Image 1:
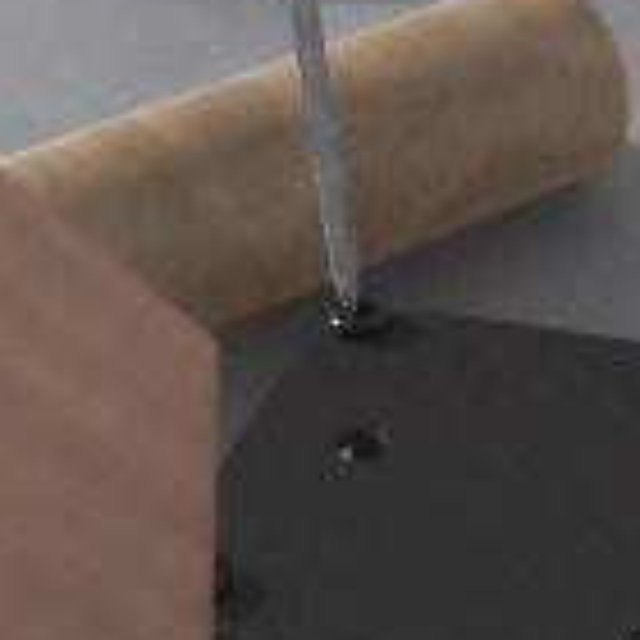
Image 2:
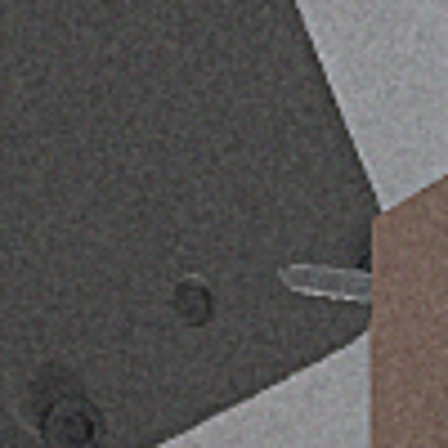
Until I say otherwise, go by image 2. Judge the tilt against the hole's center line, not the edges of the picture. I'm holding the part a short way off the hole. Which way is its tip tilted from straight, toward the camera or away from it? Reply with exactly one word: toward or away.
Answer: away
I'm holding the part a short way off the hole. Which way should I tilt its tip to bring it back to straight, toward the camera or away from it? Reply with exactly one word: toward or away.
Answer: toward
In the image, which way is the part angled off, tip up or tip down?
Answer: Tip up
